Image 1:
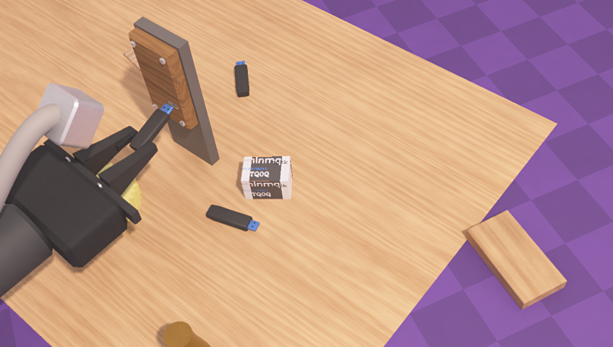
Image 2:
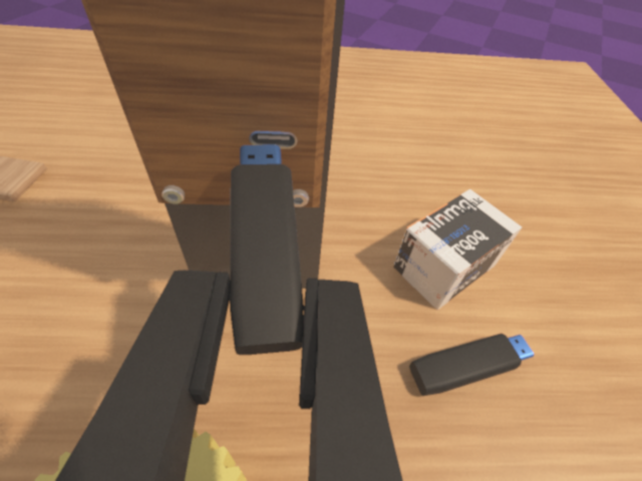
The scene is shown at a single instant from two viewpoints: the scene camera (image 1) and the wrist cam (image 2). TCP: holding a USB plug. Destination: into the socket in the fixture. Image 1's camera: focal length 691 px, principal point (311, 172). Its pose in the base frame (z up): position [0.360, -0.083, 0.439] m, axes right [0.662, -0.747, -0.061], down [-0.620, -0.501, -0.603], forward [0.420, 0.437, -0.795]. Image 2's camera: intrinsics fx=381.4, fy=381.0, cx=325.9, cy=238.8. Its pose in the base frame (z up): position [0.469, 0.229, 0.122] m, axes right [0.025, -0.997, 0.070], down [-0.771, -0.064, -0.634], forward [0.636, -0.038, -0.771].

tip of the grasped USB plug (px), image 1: (169, 105)
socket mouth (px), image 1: (173, 105)
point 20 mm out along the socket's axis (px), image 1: (153, 121)
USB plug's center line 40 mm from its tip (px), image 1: (136, 147)
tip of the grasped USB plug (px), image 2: (260, 148)
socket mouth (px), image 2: (273, 140)
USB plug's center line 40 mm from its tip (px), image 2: (268, 339)
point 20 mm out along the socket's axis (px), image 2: (266, 209)
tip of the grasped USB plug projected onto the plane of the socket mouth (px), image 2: (260, 143)
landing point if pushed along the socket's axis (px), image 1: (171, 104)

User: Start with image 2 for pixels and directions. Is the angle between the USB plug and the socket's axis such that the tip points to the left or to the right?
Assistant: left

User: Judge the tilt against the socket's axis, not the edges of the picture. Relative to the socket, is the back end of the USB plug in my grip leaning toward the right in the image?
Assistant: Yes

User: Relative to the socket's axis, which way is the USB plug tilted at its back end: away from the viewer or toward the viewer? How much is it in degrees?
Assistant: away, 9°

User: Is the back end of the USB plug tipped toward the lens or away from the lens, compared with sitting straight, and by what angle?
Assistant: Away from the lens, 9°

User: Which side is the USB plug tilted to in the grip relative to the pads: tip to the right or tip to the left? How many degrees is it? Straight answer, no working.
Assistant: left, 9°

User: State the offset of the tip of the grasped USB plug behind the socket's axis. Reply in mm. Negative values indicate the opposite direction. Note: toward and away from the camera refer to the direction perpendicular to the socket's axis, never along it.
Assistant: 1

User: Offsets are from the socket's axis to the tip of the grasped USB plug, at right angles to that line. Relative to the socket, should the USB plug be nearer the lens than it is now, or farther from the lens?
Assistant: Nearer

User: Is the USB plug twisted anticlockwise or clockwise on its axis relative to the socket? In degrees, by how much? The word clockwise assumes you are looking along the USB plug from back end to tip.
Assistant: clockwise, 2°

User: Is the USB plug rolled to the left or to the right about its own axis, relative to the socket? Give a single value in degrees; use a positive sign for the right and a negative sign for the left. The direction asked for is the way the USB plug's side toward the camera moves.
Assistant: 2

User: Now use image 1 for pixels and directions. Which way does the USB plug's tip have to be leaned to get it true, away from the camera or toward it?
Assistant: Away

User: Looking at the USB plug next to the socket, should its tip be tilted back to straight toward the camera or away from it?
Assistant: Its tip should be tilted back away from the camera.

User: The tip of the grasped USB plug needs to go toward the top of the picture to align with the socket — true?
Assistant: no
